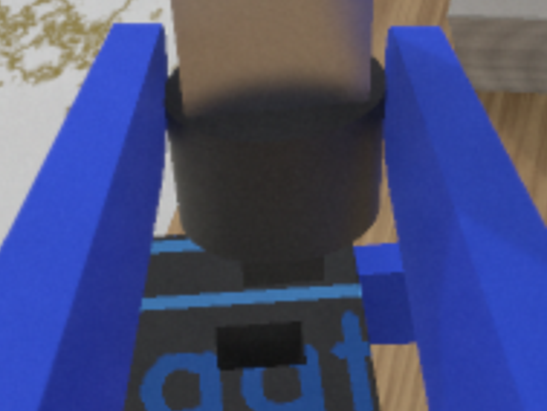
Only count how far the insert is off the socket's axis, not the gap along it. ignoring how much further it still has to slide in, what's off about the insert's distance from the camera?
it's too far

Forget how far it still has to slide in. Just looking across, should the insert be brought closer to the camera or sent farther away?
closer

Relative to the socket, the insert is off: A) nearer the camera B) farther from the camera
B

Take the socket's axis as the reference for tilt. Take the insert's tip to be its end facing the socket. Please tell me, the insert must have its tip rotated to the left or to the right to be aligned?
To the left.

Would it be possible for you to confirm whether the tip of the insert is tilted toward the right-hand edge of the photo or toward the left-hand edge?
It is tilted toward the right-hand edge.

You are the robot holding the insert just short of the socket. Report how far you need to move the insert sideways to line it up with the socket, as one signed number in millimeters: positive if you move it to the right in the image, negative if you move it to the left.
-1.9 mm

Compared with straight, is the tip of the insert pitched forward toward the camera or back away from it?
The tip is pitched back away from the camera.

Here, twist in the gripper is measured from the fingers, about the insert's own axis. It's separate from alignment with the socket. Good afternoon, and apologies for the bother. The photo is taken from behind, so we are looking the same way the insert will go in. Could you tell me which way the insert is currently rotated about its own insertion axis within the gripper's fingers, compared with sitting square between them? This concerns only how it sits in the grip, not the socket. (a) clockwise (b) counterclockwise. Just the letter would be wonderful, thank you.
b

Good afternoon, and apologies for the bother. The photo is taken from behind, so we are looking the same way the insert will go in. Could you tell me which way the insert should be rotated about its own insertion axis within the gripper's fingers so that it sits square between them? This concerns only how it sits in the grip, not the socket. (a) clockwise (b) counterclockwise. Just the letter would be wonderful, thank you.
a
